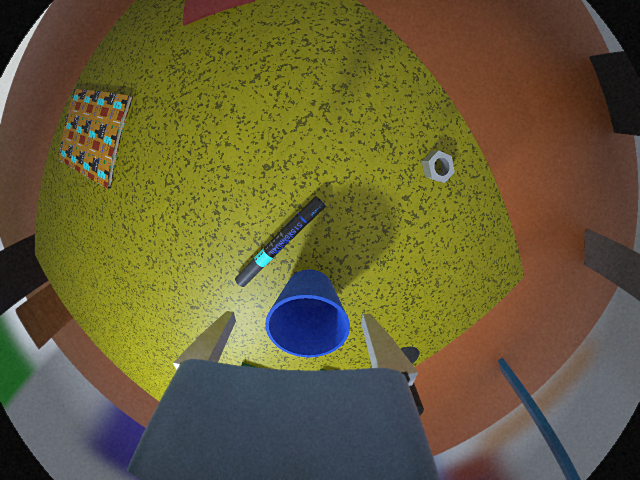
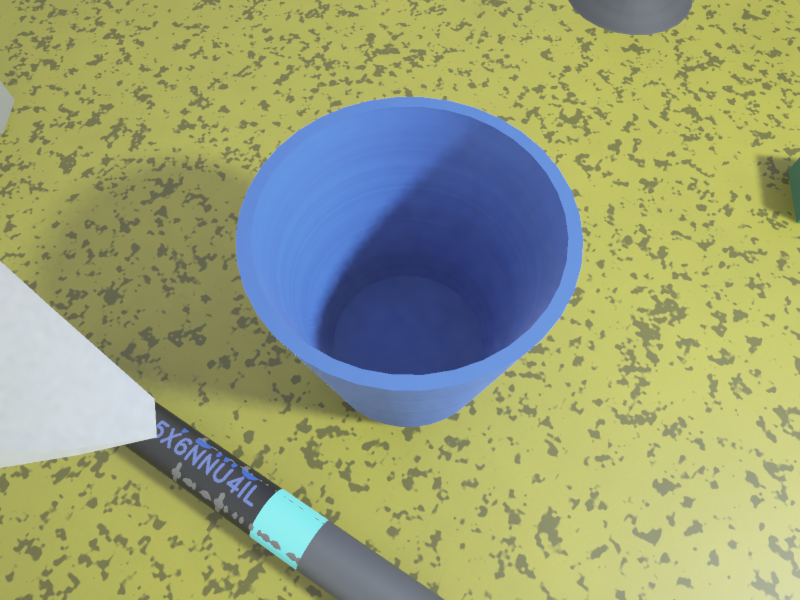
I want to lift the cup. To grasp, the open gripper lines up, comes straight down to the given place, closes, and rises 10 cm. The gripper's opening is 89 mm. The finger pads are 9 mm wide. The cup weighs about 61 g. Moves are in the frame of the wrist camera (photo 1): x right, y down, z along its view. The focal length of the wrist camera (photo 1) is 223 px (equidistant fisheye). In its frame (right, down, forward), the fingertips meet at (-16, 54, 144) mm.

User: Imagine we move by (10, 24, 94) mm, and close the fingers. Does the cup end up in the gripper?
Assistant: No

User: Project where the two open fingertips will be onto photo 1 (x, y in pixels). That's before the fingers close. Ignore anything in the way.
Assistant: (275, 309) and (354, 309)

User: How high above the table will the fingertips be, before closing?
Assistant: 41 mm
